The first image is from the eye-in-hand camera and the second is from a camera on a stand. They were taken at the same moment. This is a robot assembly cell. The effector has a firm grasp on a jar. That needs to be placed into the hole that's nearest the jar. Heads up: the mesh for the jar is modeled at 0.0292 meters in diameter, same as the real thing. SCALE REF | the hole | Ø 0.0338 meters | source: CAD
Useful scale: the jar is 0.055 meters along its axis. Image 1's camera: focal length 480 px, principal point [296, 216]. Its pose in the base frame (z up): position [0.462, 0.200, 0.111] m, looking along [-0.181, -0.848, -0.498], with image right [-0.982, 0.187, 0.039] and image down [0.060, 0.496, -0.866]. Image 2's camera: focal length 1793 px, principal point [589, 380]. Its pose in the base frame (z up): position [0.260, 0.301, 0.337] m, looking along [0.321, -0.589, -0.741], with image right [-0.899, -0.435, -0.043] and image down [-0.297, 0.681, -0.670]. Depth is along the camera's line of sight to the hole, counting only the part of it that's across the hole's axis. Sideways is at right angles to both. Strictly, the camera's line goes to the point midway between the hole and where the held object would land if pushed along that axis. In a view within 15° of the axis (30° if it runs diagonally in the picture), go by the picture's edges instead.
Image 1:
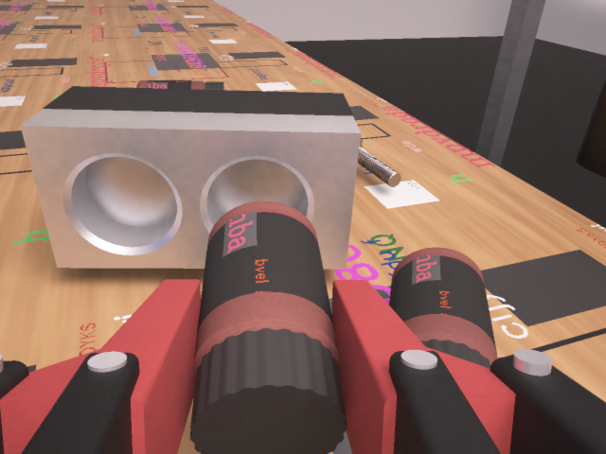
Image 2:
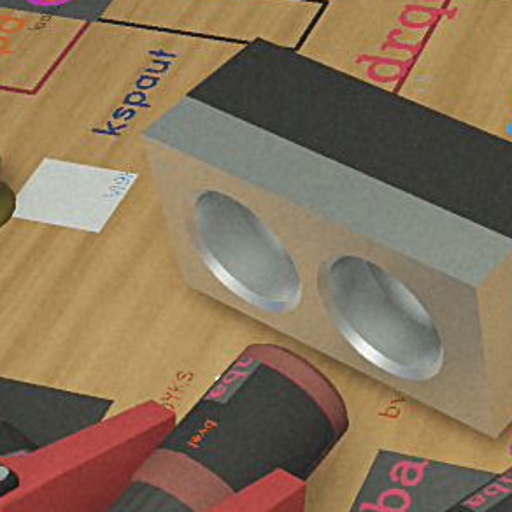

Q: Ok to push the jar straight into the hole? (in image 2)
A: No. Swing the jar's tail end 4.5° up in the image and 2.8° toward the camera, pivoting on its leading end. Move the jar 2 mm down in the image and 6 mm away from the camera. Then guide it straight in.

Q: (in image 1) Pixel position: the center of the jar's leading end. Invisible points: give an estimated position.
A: [263, 242]

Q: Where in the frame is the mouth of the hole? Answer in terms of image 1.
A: [257, 208]

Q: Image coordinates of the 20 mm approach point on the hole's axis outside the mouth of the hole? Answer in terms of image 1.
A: [255, 241]

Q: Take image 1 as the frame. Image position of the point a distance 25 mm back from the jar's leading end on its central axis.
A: [265, 309]

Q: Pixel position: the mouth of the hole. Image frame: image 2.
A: [379, 318]

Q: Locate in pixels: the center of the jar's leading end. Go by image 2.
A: [300, 384]

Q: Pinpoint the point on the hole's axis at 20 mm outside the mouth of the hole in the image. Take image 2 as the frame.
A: [325, 371]

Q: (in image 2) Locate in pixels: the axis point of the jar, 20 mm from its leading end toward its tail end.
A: [246, 448]

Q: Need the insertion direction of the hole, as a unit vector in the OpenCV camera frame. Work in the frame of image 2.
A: [0.56, -0.63, 0.54]

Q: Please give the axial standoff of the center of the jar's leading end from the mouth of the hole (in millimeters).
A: 30 mm

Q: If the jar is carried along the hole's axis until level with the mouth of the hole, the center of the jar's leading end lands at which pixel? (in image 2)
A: [383, 303]

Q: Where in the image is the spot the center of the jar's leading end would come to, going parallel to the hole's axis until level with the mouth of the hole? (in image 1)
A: [264, 192]
